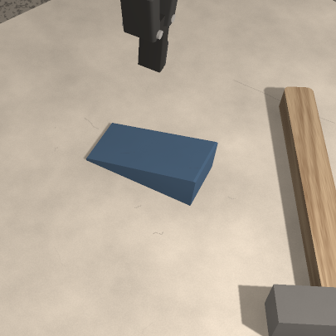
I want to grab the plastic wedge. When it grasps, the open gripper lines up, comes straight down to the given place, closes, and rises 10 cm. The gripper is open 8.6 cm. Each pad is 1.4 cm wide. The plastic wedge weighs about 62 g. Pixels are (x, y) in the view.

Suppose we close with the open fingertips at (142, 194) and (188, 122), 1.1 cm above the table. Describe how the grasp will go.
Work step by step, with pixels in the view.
Way in: clear.
The fingers overlap it by 1.1 cm from their tips.
Width at the pads: 4.4 cm
Once gripped, the pads press on it head-on.
Weight: about 62 g
Center of mass: (164, 161), 0.0 cm horizontally from the middle of where it's gripped
The pads can hold that.
Answer: It's held firmly, and lifts cleanly.
